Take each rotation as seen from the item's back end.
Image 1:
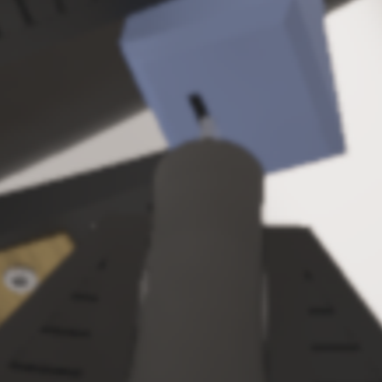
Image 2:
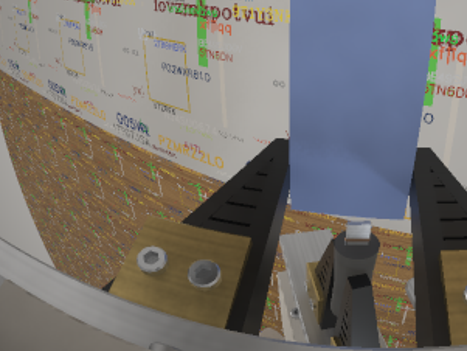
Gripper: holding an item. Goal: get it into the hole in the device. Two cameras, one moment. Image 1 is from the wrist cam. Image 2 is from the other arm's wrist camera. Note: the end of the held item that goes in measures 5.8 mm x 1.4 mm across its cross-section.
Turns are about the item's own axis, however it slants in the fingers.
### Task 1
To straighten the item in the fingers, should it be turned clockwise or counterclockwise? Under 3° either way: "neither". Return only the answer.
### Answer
Clockwise

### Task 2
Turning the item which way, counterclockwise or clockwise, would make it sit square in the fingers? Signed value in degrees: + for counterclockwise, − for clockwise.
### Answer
-14.2
